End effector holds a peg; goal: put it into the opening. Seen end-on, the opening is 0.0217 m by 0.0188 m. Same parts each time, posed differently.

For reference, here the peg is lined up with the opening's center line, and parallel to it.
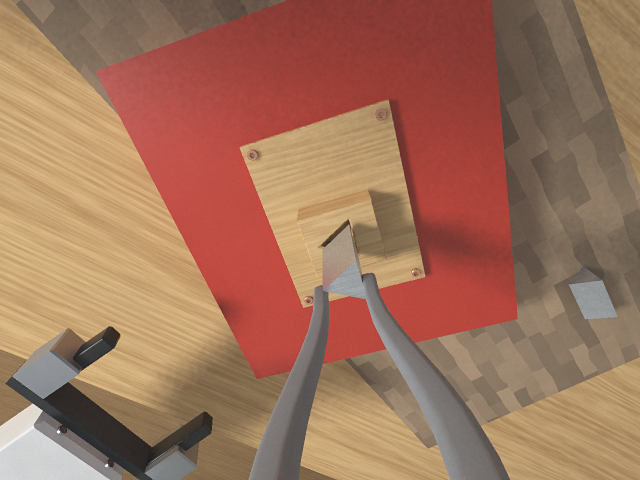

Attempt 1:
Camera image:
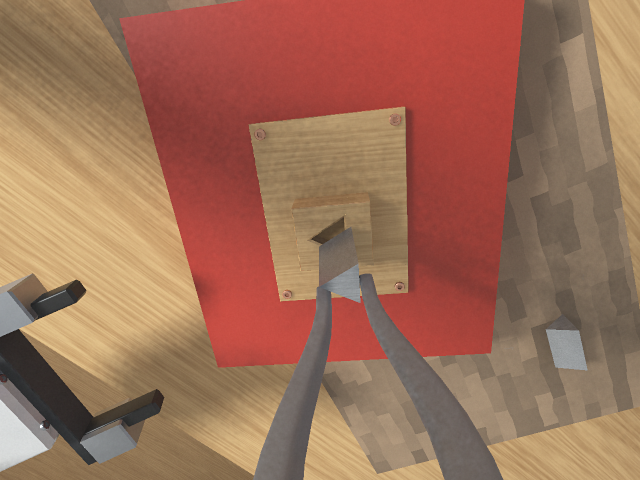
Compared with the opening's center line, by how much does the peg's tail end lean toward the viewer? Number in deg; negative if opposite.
-3
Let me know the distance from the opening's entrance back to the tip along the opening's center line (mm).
0.9 mm

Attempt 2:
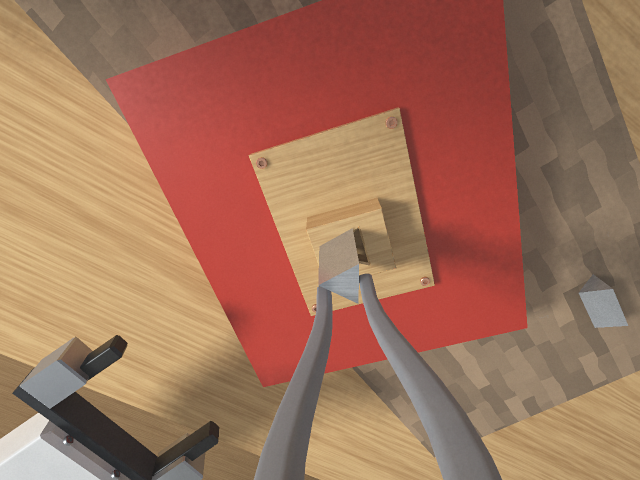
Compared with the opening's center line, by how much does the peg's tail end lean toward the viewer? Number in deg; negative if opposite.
1
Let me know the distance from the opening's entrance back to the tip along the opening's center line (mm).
0.2 mm

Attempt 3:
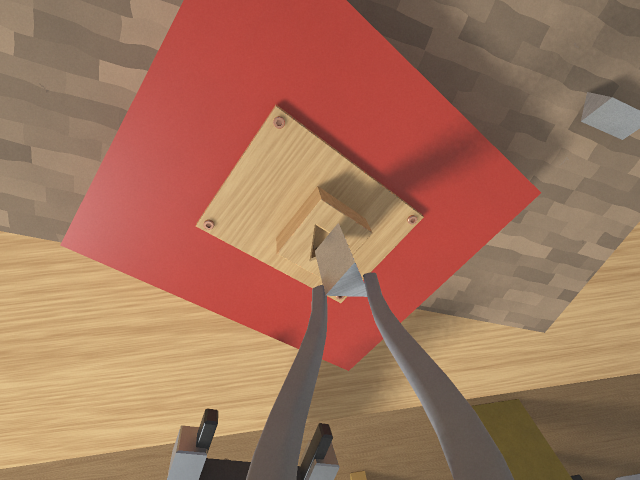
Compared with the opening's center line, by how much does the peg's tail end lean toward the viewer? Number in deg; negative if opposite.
3
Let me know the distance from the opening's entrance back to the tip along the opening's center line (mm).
8.2 mm

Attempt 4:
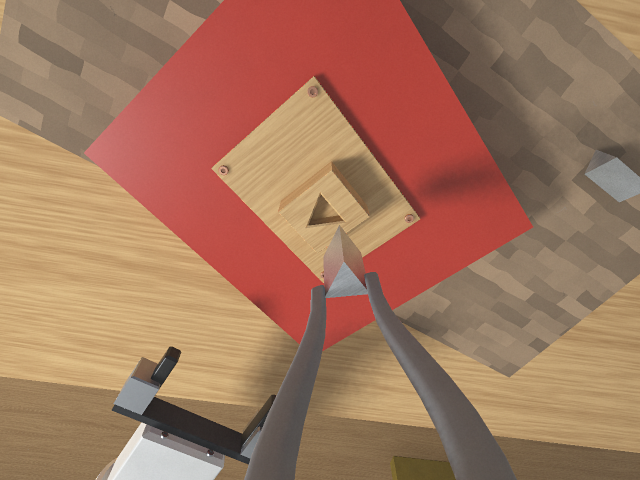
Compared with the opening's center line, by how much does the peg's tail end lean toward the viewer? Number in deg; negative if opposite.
3
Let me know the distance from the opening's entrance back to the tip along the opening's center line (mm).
26.4 mm

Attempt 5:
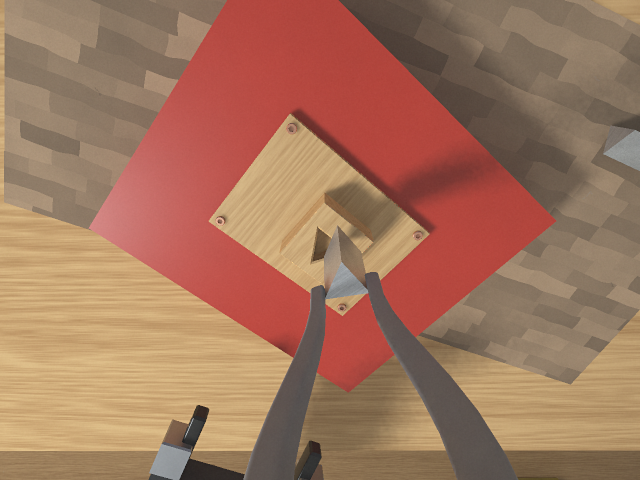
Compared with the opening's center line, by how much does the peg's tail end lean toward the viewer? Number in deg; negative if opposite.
-1
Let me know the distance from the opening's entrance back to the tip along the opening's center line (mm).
11.1 mm

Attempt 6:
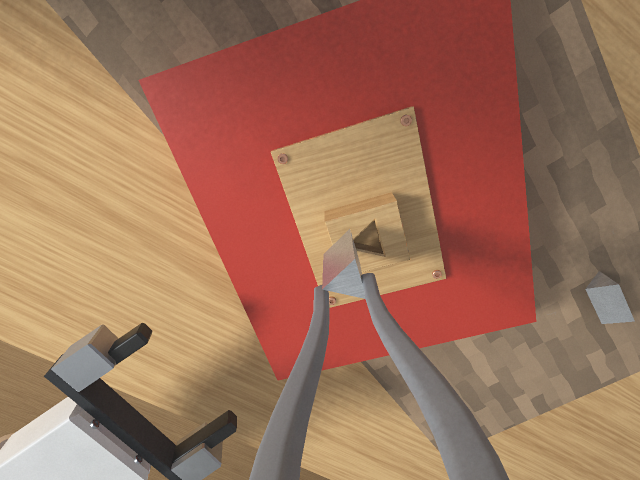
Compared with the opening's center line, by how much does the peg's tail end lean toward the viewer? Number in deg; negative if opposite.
3
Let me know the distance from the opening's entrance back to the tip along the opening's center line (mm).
10.4 mm

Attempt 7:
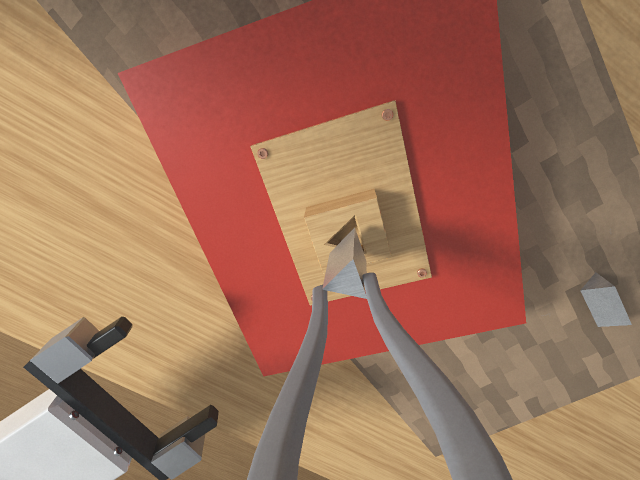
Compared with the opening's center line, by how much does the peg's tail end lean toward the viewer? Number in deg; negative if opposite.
2
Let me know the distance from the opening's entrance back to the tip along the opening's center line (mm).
7.7 mm
